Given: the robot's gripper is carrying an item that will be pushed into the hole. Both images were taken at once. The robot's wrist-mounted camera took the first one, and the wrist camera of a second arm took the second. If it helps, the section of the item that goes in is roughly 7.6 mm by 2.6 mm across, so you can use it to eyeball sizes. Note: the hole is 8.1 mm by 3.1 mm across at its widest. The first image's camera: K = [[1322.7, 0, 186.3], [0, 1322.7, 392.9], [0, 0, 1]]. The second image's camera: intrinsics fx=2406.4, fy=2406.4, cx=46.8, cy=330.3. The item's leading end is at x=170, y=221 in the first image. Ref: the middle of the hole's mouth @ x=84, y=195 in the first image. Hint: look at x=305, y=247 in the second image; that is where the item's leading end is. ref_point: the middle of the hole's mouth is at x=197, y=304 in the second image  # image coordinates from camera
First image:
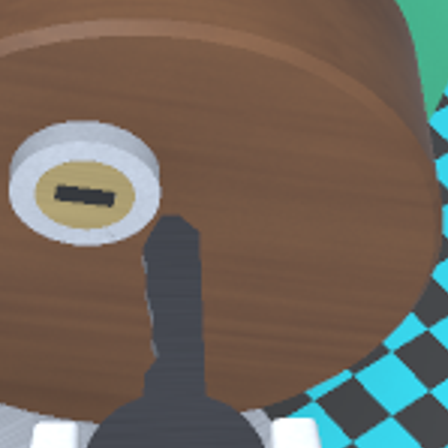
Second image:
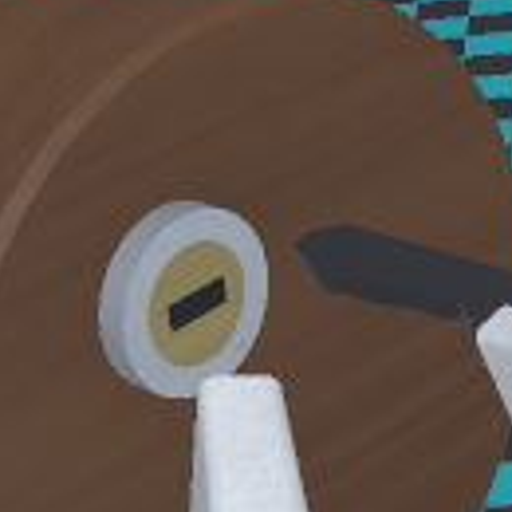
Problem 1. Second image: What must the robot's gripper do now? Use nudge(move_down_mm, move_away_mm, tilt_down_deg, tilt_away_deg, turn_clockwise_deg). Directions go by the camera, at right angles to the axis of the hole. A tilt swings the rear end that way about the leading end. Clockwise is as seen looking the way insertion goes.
nudge(9.0, -7.1, 0, 0, 12)
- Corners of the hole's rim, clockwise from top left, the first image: x=56, y=184, x=116, y=191, x=112, y=207, x=53, y=199
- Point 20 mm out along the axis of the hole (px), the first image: x=81, y=313
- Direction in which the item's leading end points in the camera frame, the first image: [-0.02, -0.83, 0.56]
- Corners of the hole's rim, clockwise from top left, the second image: x=166, y=307, x=222, y=275, x=227, y=301, x=171, y=333
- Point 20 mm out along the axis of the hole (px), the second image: x=336, y=352
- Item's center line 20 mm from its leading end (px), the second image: x=450, y=292
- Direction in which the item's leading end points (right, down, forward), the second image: [-0.63, -0.24, 0.74]
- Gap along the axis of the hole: 5 mm
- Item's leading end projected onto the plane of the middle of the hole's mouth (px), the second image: x=269, y=236
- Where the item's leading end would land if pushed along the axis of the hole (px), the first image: x=169, y=191
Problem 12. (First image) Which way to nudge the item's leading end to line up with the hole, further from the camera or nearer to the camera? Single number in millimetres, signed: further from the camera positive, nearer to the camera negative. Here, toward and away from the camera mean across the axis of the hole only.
1
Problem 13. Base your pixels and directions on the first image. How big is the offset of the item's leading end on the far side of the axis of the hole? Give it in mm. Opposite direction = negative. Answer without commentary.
-1
